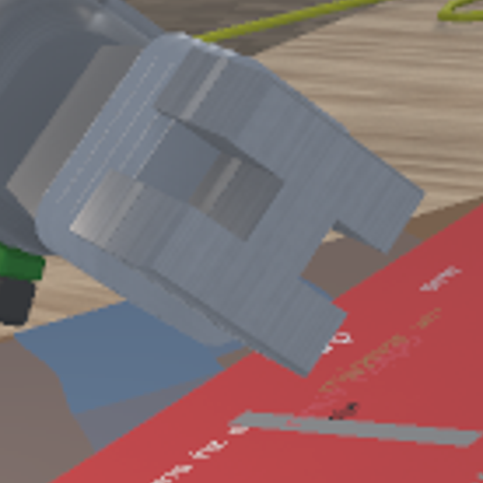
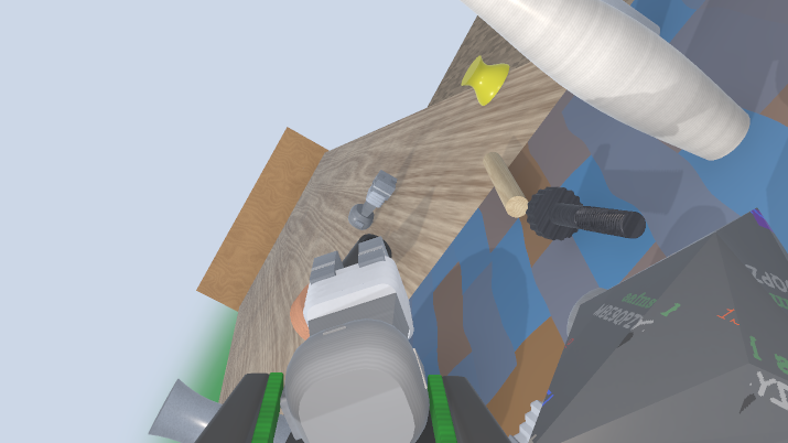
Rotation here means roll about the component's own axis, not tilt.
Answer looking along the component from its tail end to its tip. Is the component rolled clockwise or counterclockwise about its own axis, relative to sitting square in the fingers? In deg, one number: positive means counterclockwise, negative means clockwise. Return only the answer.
+20
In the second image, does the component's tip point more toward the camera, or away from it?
Away
